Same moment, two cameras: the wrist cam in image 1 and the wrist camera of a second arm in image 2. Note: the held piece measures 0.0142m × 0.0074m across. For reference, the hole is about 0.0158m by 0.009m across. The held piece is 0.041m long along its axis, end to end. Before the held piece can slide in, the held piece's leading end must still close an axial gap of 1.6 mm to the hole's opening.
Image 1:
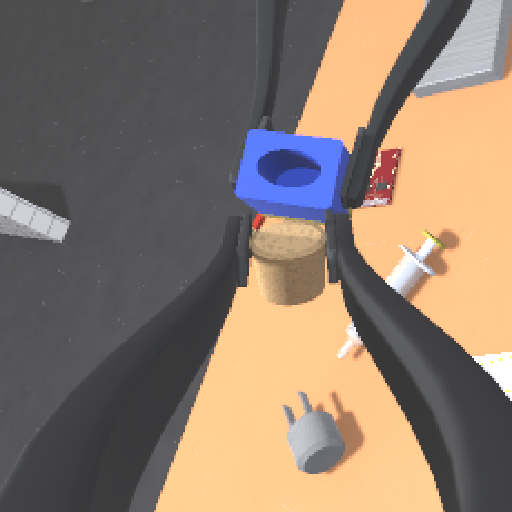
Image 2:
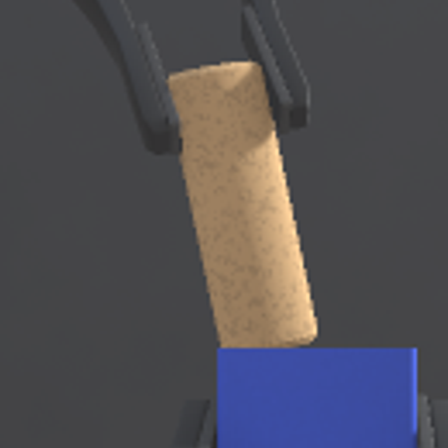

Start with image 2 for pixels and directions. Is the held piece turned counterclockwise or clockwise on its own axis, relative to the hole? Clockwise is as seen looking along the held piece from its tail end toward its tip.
counterclockwise
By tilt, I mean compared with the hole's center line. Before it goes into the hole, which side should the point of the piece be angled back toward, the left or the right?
It should be angled back toward the left.
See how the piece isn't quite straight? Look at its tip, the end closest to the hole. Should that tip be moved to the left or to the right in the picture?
Left
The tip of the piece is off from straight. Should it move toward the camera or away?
toward
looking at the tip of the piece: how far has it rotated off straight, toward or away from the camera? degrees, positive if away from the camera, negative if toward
+7°
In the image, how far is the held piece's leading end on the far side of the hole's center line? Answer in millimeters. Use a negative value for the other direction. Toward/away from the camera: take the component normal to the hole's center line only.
28
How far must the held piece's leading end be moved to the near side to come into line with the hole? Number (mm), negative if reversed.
28
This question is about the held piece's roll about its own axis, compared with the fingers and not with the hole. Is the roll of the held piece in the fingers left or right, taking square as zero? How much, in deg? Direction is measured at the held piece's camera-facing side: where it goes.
5° right
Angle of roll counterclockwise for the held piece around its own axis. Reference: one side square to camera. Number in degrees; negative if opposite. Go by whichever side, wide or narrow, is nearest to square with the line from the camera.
16
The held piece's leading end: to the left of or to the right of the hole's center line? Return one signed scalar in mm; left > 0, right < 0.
6
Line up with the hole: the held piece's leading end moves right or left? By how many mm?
6 mm right
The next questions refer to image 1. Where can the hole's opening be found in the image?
x=288, y=168
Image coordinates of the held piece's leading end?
x=293, y=289
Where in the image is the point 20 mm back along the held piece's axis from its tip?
x=290, y=267
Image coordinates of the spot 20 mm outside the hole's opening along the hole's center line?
x=264, y=143
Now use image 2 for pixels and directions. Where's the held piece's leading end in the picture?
x=271, y=350
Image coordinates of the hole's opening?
x=318, y=351
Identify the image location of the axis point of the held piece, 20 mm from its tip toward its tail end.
x=242, y=212
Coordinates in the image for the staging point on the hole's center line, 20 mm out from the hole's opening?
x=319, y=190
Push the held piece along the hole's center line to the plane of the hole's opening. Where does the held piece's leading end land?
x=271, y=361
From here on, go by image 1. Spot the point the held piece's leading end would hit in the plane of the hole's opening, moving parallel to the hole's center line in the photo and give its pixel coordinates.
x=294, y=290
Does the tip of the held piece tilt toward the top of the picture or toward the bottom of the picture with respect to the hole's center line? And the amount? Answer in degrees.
5° down
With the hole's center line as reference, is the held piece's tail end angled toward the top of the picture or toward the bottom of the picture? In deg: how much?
5° up
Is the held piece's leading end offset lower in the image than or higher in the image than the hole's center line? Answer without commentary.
lower
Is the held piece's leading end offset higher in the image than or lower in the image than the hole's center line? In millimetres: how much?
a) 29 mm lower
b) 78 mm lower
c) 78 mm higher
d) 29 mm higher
a
